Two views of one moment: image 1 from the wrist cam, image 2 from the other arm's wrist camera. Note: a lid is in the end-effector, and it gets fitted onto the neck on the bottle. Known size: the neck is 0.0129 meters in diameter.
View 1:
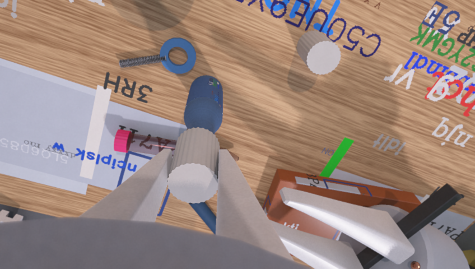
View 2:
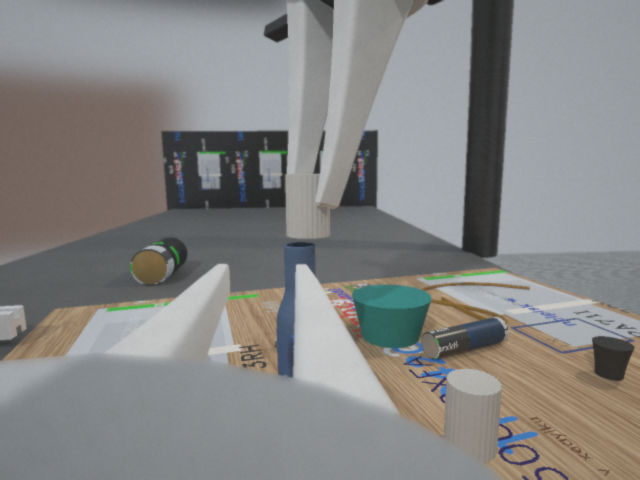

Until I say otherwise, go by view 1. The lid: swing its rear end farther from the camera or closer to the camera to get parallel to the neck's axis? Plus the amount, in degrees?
Farther, 1 degree

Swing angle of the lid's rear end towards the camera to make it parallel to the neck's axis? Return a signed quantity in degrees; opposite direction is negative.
-1
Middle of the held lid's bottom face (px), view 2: (308, 235)
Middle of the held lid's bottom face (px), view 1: (198, 146)
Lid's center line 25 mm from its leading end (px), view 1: (193, 183)
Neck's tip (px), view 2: (299, 244)
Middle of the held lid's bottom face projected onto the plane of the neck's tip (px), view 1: (198, 141)

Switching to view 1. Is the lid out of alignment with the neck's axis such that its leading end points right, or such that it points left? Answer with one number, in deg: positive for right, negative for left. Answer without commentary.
0

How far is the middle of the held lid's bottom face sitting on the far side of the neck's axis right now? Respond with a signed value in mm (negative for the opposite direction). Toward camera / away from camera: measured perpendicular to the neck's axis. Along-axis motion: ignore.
-4.5

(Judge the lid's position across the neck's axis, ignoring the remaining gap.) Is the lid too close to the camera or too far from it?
Too close
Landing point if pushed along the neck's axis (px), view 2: (308, 243)
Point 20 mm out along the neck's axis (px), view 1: (195, 179)
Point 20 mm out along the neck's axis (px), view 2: (298, 196)
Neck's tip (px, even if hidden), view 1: (199, 150)
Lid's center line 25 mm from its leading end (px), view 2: (307, 174)
